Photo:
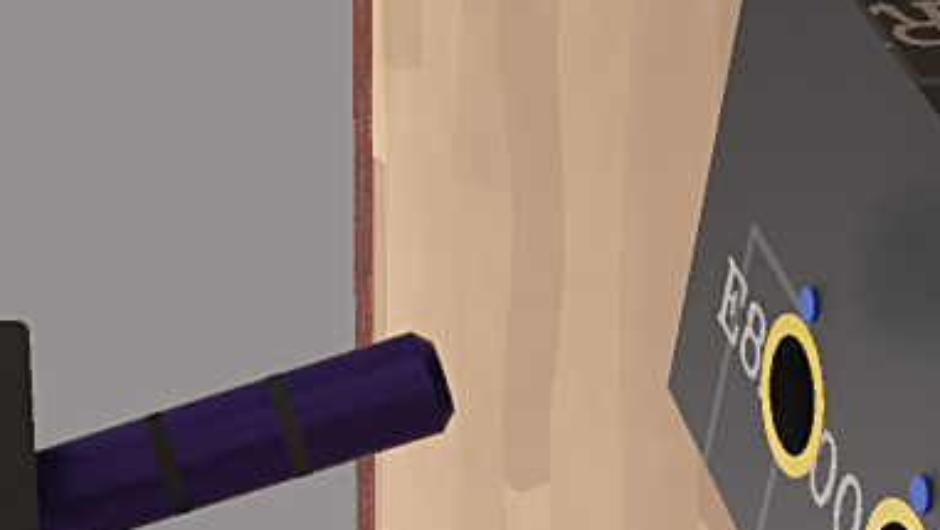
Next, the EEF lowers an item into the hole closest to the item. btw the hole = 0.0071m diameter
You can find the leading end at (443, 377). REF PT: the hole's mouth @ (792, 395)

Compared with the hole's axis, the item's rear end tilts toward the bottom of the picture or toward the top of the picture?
down
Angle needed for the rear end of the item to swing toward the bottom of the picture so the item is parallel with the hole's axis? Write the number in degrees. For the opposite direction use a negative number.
-14.3
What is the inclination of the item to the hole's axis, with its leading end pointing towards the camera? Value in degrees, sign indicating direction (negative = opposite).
9.0
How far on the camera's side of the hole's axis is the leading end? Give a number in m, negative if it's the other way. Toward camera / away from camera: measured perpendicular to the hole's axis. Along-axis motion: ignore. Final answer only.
-0.005
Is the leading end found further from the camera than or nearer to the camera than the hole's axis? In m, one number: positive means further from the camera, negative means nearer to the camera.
0.005
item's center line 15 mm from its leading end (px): (201, 453)
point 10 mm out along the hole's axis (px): (619, 406)
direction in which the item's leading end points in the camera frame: [0.94, -0.30, -0.14]
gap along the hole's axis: 0.019 m
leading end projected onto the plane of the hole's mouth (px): (759, 357)
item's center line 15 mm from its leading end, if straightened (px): (191, 392)
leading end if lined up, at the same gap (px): (465, 415)
